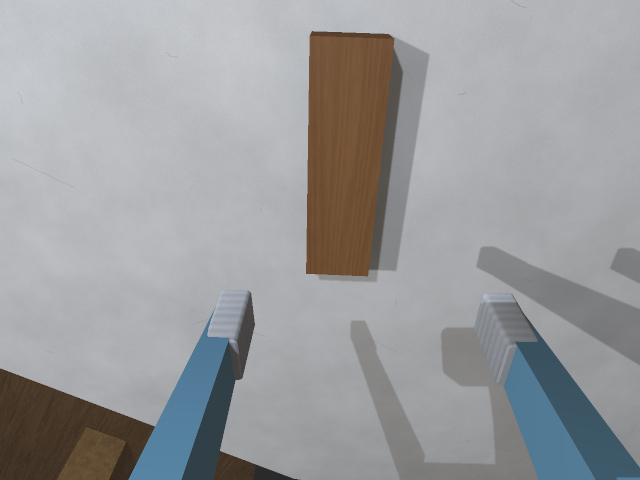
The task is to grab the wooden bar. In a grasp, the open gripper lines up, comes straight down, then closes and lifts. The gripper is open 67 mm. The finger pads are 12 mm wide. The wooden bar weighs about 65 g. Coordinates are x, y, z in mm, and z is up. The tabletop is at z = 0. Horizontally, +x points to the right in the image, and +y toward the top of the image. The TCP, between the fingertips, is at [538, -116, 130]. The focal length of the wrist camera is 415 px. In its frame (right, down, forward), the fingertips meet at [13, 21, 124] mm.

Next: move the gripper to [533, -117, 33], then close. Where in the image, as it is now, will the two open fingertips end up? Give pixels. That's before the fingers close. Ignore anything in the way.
[275, 182] and [409, 182]

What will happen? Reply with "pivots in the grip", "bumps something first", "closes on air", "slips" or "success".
closes on air

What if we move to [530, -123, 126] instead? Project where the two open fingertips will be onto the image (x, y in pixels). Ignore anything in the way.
[234, 316] and [446, 319]

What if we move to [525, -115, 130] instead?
[211, 304] and [435, 307]
